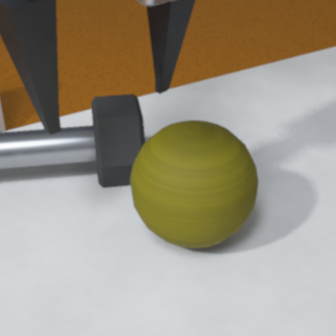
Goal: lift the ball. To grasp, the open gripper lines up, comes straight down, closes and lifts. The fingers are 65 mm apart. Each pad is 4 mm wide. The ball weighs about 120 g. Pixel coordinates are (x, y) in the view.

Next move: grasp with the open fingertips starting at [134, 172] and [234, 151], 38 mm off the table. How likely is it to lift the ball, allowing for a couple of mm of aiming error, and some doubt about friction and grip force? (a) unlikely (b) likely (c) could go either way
c
